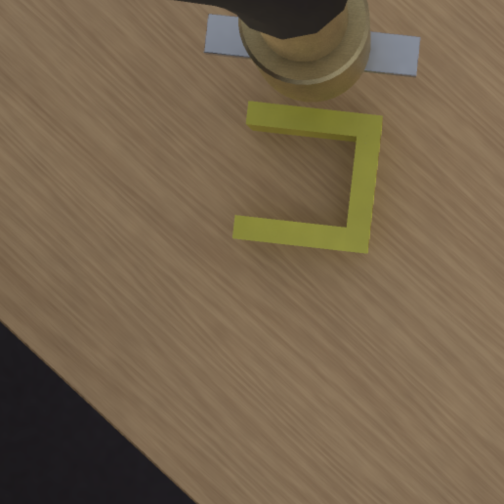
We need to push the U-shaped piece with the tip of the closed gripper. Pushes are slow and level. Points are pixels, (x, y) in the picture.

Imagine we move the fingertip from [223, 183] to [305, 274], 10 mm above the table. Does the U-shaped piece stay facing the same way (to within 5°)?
No
